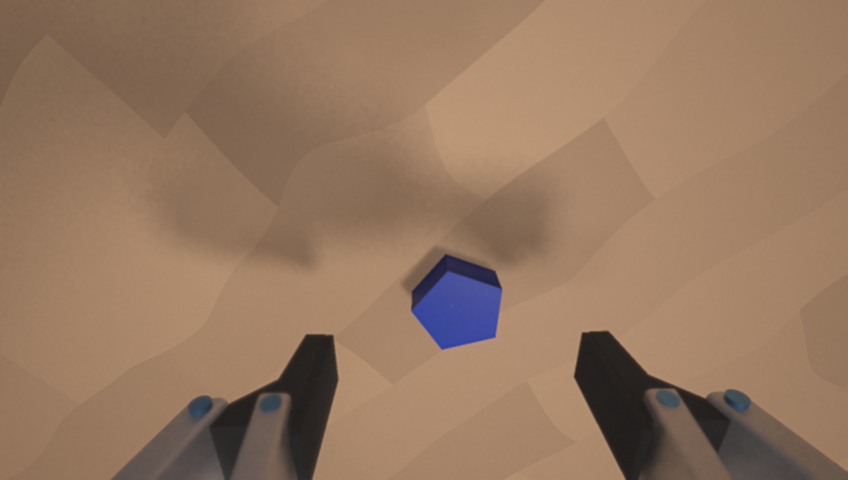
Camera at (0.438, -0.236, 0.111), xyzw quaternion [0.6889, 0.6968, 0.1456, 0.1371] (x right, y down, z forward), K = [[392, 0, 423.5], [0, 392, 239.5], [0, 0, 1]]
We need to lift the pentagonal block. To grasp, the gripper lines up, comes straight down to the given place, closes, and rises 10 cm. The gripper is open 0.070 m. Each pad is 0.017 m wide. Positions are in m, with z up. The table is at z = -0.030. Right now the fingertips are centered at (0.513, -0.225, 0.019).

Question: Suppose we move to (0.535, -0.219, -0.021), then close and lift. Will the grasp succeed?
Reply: Yes.

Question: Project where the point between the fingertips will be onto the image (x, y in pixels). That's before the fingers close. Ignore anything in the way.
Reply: (458, 333)

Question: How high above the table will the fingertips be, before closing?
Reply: 0.009 m

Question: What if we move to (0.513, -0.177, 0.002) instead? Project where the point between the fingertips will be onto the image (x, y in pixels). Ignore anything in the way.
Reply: (595, 322)
